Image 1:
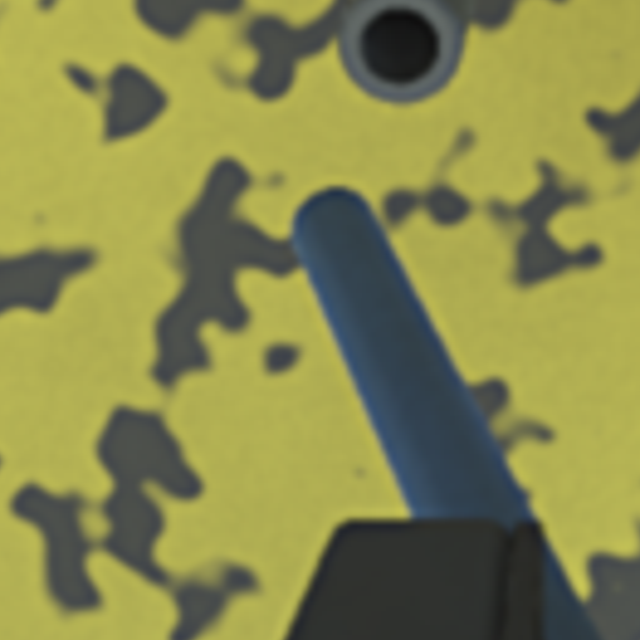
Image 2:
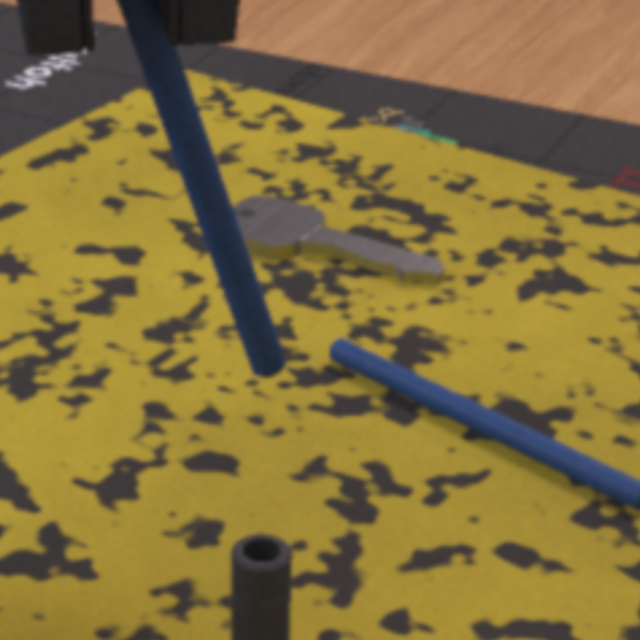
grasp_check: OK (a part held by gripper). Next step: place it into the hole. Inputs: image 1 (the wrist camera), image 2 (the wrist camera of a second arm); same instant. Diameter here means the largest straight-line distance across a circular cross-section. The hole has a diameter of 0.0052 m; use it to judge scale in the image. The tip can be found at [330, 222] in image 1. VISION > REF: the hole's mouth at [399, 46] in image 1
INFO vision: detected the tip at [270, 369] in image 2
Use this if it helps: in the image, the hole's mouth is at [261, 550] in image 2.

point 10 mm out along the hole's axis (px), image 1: [381, 101]
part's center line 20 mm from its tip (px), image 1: [410, 388]
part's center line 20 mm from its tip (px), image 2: [223, 237]
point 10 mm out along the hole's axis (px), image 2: [263, 488]
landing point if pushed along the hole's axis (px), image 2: [266, 549]
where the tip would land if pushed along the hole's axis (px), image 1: [388, 46]
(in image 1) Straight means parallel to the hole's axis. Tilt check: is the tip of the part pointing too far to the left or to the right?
left
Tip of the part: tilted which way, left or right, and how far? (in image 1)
17° to the left
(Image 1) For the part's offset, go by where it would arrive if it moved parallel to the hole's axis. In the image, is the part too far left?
Yes
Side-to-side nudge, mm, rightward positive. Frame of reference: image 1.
0.6 mm
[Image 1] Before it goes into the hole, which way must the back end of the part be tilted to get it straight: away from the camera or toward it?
The back end must be tilted 6° away from the camera.
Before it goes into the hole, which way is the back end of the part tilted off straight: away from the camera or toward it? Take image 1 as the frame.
The back end is tilted 6° toward the camera.
